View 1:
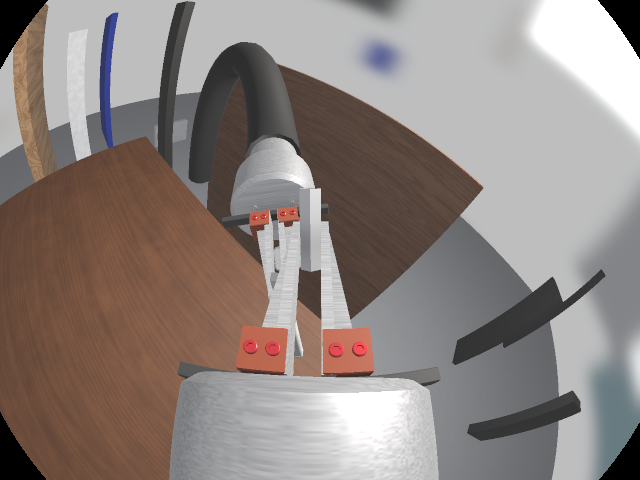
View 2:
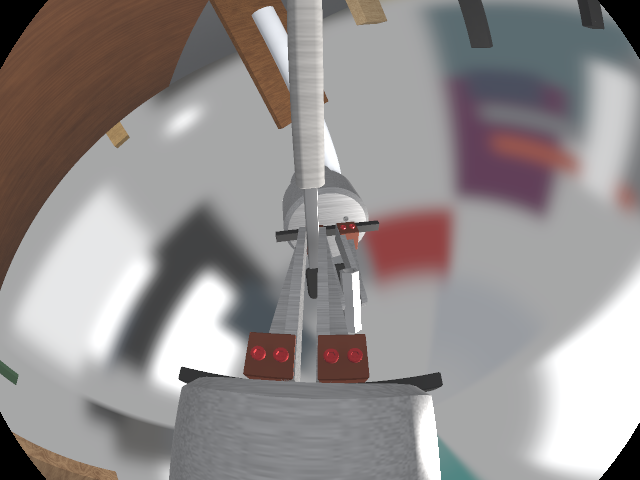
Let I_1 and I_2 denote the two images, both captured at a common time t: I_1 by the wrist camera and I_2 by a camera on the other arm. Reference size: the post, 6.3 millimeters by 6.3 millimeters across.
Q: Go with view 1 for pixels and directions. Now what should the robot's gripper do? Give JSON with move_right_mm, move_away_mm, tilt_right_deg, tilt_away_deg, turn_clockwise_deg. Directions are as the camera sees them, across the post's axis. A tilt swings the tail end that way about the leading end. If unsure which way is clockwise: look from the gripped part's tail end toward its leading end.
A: {"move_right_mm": -22.5, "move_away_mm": 5.2, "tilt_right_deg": -6, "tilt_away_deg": -29, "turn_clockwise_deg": 0}
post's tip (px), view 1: [275, 276]
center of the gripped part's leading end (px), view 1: [311, 267]
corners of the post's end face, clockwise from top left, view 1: [271, 272], [280, 272], [279, 280], [269, 280]
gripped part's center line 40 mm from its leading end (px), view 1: [310, 198]
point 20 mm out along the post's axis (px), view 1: [270, 255]
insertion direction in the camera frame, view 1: [-0.01, 0.71, 0.71]
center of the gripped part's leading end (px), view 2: [349, 270]
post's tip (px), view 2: [314, 264]
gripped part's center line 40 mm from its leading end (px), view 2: [352, 322]
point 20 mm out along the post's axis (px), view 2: [315, 285]
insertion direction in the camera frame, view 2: [-0.01, -0.78, -0.63]
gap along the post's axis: 10 mm
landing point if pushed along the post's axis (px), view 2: [350, 259]
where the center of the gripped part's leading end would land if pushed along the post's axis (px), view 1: [312, 277]
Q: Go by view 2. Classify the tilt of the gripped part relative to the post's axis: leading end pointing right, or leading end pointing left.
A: left
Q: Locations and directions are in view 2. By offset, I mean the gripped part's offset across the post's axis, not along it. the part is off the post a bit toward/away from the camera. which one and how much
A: away, 6 mm
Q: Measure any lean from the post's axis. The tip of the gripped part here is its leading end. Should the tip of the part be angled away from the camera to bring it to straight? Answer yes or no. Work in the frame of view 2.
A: no
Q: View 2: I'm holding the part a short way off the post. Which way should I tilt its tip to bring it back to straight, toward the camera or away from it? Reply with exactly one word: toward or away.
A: toward
